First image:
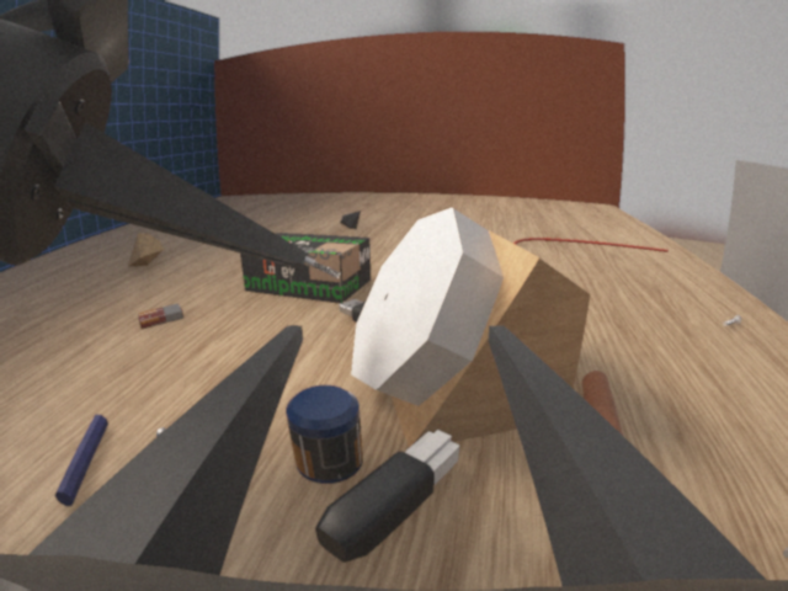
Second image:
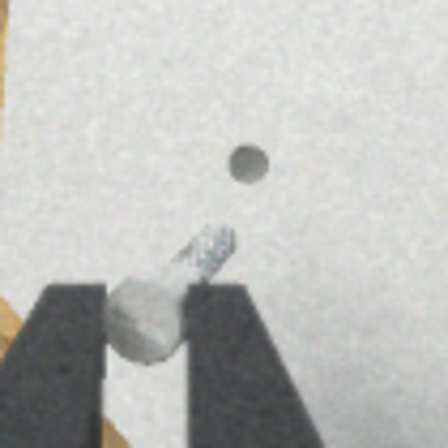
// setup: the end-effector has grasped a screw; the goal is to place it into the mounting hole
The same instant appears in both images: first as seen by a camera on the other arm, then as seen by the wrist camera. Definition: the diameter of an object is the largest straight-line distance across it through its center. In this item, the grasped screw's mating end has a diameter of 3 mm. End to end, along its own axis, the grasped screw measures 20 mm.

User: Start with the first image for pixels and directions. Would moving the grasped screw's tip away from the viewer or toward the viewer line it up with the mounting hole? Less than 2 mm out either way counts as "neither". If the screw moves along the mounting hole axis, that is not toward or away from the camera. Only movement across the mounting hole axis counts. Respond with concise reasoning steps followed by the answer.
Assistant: The first image: tip at (338, 275), mounting hole at (386, 296)
The second image: tip at (218, 240), mounting hole at (248, 164)
Let g be the gap along the axis, d the offset away from the first image's camera, and s the offset downward in the first image
s ≈ 0.7 mm
In the first image it looks 20.0 mm out along the axis: 0.94 g + 0.33 d = 20.0
In the second image it looks -0.5 mm across the axis (right is positive): -1.0 d + 0.04 s = -0.5
Solving: g = 21.1 mm, d = 0.5 mm
So: neither
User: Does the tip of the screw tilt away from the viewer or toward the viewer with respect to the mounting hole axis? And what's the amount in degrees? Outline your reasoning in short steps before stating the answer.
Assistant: If it were straight, the screw would be seen about 78° from end-on
It's seen about 87° from end-on
Its back end leans 87 - 78 = 9° away from the viewer, so its tip points toward the viewer
So: Toward, 9°
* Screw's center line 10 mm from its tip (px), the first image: (315, 264)
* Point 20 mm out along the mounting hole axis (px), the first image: (342, 275)
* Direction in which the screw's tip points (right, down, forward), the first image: [0.89, 0.41, 0.19]
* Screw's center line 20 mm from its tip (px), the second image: (141, 323)
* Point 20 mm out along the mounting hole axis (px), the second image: (229, 229)
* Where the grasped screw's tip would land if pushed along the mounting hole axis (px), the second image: (240, 170)
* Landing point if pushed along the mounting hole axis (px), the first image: (385, 298)
